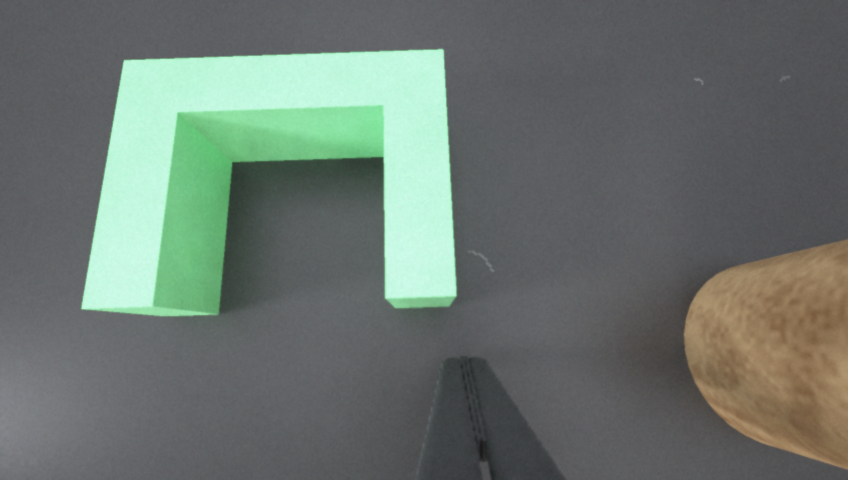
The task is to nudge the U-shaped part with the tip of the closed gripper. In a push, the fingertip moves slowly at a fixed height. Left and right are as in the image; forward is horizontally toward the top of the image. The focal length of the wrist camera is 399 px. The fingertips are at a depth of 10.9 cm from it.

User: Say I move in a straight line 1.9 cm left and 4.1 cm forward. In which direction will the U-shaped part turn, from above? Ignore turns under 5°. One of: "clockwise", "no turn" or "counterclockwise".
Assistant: counterclockwise
